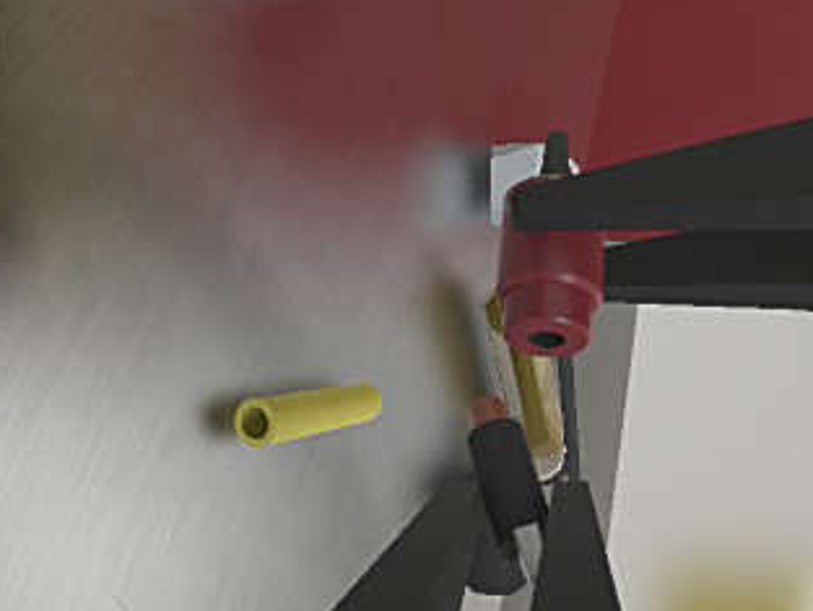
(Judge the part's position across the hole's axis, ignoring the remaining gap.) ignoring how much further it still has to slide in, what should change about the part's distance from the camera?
make it farther
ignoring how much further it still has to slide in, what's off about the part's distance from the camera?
it's too close
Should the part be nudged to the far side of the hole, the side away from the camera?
Yes
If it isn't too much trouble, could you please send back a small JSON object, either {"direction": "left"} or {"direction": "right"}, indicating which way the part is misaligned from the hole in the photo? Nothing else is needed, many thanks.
{"direction": "left"}
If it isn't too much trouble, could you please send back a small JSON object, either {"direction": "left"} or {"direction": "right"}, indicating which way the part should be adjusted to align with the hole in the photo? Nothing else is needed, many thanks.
{"direction": "right"}
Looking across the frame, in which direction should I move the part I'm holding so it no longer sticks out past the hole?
To the right.
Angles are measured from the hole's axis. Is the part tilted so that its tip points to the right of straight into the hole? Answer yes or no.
no
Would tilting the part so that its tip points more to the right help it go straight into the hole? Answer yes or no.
yes
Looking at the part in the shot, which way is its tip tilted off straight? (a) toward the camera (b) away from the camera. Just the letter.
b
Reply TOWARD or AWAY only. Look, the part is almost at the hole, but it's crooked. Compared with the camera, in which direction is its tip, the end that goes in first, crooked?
AWAY
